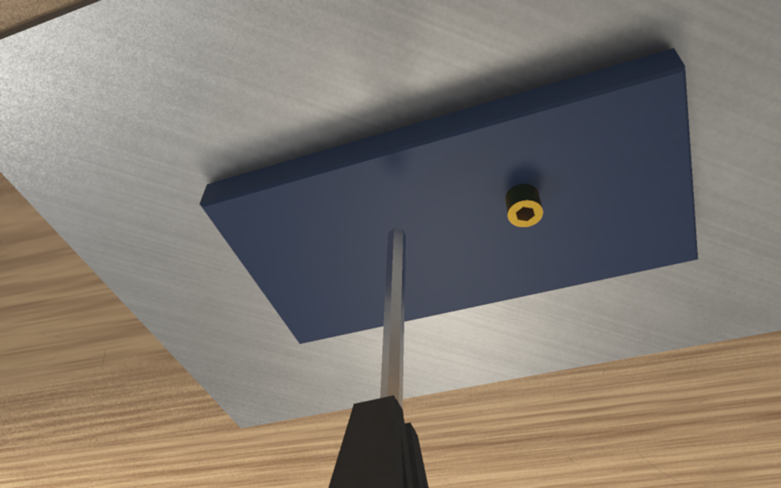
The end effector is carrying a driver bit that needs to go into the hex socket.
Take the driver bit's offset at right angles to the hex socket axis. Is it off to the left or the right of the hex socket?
left
